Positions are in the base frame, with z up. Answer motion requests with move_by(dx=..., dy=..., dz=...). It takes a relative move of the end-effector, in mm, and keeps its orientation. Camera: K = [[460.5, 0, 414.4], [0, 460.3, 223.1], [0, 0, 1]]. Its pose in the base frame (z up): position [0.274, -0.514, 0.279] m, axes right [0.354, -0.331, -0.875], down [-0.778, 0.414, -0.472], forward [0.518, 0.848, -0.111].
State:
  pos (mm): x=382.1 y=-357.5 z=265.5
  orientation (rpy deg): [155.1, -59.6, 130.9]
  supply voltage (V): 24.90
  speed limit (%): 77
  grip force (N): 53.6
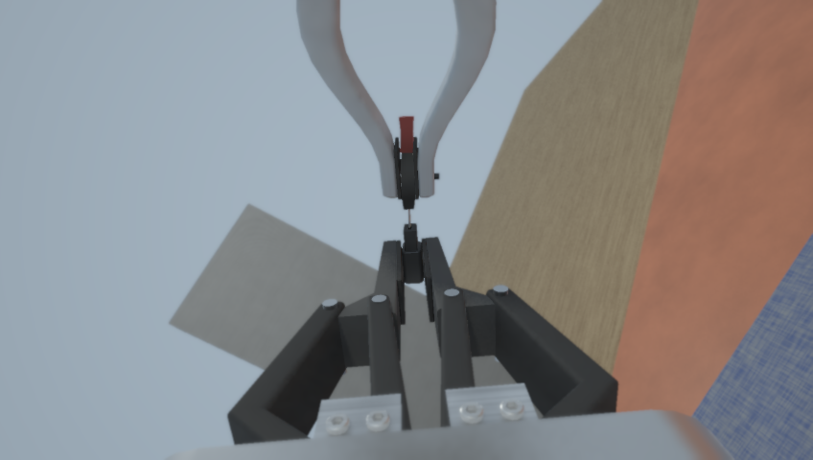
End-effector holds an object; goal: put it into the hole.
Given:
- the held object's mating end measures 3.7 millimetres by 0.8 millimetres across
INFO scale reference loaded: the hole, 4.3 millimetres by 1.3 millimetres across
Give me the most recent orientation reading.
[155.1, -59.6, 130.9]

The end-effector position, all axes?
x=382.1 y=-357.5 z=265.5
